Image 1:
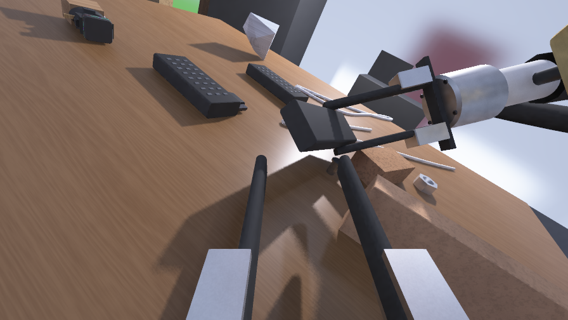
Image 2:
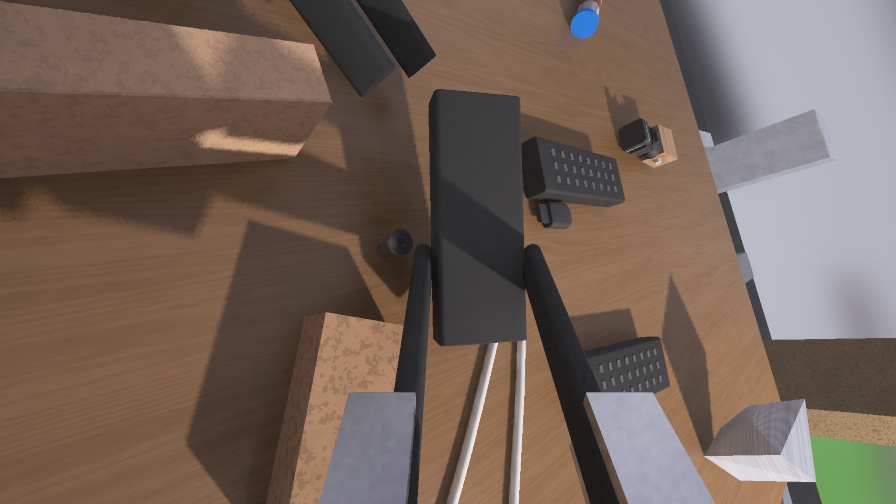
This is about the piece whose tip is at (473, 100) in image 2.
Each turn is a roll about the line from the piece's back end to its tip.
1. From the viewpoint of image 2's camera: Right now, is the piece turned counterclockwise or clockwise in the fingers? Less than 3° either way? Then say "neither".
Clockwise
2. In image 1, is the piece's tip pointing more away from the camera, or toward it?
Toward
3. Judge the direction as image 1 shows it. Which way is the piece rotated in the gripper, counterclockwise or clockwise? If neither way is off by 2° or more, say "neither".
Counterclockwise
